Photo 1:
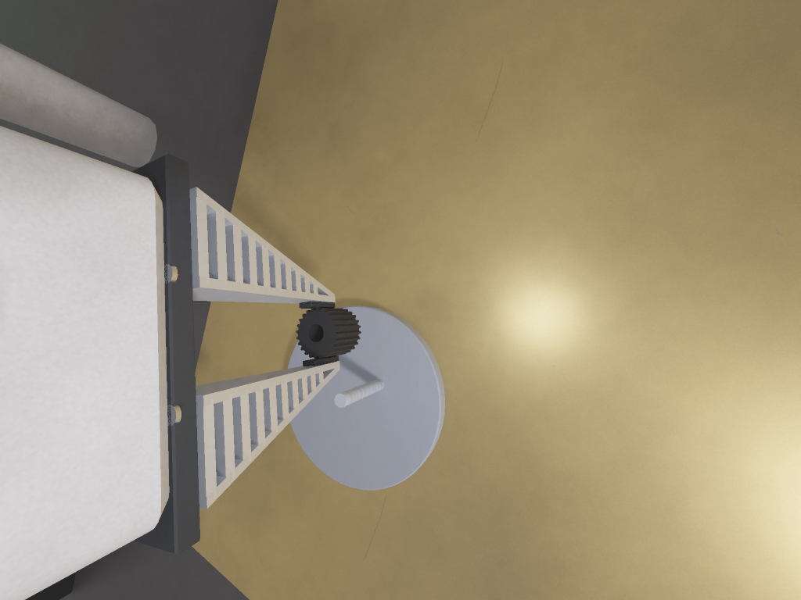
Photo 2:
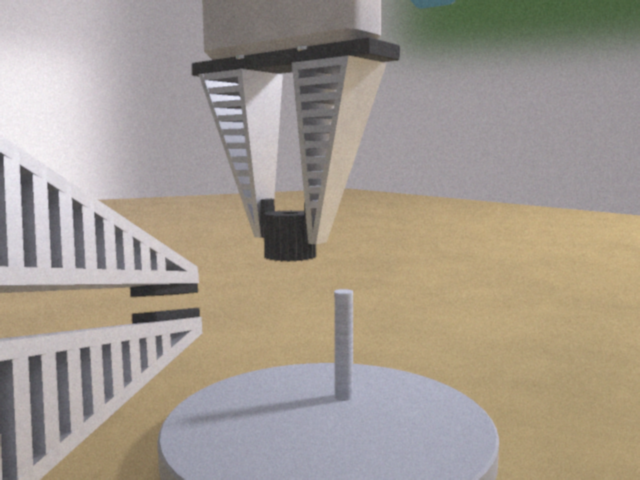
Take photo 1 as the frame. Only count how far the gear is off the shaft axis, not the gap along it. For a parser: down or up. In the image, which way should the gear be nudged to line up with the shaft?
down
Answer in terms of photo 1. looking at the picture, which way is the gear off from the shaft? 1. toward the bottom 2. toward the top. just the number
2
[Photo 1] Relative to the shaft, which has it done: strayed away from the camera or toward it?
toward
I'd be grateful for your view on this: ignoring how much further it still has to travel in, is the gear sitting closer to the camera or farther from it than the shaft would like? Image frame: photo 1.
closer
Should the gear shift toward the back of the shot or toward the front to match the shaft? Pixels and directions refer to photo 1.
Toward the back
